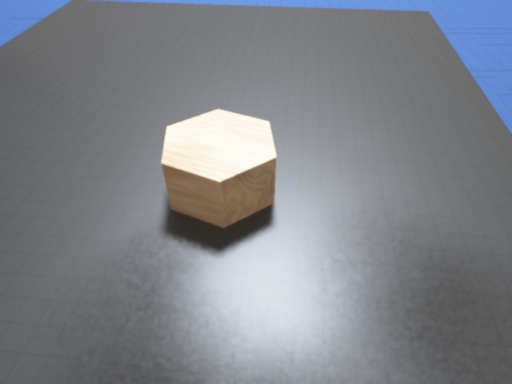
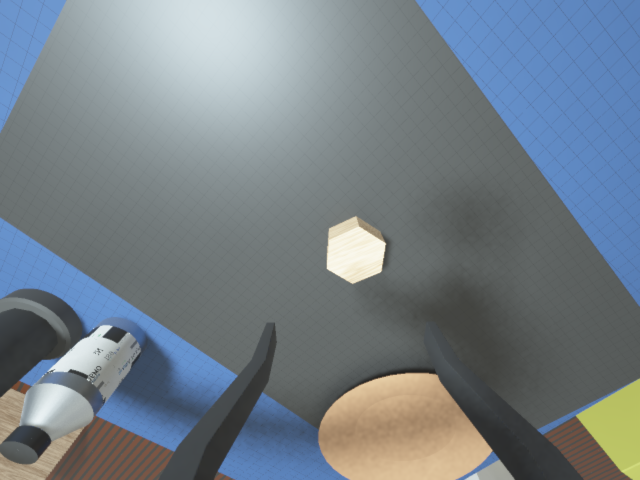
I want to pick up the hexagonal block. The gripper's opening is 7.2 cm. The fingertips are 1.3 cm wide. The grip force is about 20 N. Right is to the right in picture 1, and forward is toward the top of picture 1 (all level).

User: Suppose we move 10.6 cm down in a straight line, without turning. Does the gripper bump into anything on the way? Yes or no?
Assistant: No
